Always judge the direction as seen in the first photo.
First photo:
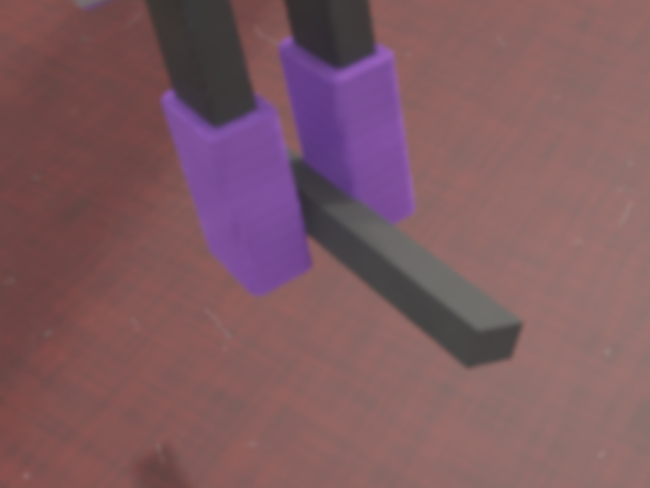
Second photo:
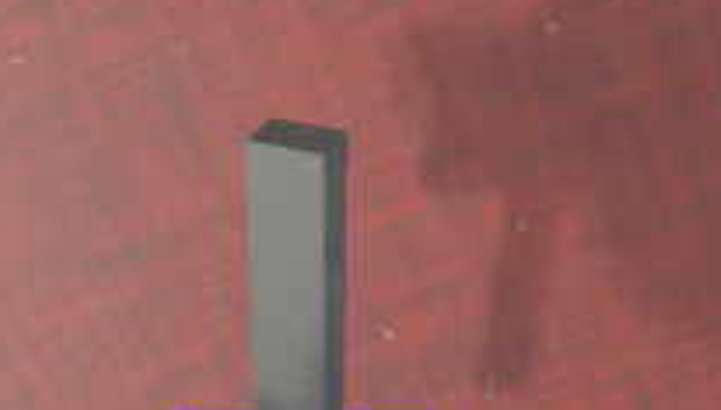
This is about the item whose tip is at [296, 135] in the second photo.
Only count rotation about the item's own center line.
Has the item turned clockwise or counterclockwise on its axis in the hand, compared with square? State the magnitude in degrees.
clockwise, 24°

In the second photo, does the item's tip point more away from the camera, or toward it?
toward
